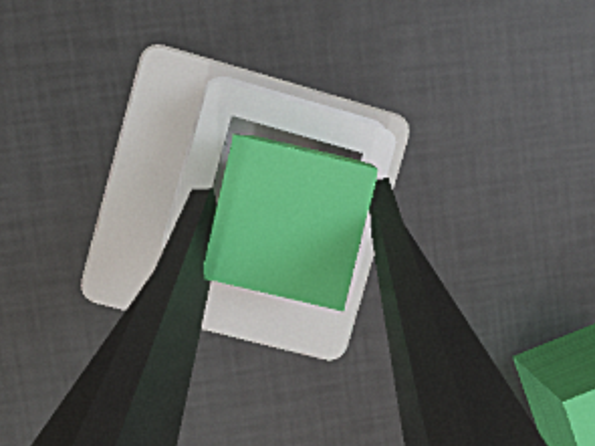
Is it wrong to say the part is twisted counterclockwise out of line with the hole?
No
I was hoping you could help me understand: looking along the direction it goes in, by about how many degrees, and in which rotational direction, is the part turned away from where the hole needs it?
3° counterclockwise
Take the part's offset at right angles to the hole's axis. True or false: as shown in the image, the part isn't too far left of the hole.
True
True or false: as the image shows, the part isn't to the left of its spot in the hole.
True
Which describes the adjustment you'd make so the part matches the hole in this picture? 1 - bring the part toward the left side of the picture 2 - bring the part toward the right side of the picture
1
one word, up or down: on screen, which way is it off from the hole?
down
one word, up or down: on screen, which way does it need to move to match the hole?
up
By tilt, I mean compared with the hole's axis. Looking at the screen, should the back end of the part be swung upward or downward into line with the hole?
downward
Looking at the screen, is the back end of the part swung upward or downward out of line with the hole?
upward
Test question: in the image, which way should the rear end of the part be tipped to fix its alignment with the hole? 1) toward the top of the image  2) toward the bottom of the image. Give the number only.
2
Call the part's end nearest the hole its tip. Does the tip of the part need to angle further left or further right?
Further left
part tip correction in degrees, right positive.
-7
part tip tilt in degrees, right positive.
7
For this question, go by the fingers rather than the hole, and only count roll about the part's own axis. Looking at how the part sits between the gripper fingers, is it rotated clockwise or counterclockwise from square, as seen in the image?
Clockwise
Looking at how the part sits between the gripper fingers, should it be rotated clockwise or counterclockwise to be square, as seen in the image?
Counterclockwise
